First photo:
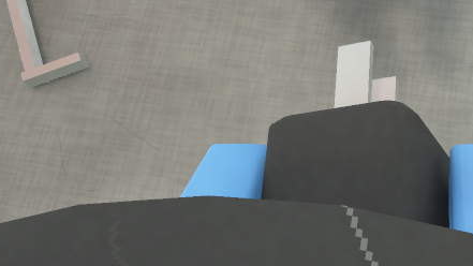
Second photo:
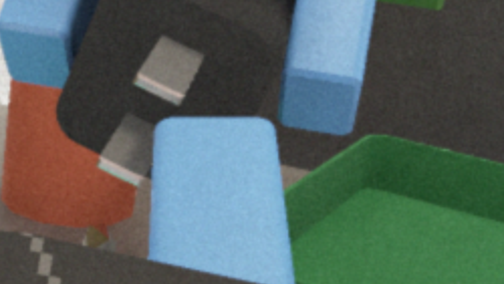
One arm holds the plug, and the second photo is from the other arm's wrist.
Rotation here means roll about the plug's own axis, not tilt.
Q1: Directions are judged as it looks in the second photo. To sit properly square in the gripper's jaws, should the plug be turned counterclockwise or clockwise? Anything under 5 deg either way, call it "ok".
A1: Counterclockwise
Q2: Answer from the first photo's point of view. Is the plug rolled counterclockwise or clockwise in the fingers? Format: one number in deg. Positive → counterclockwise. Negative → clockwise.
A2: 18
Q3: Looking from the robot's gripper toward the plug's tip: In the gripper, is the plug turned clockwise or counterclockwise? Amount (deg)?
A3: 18 deg counterclockwise
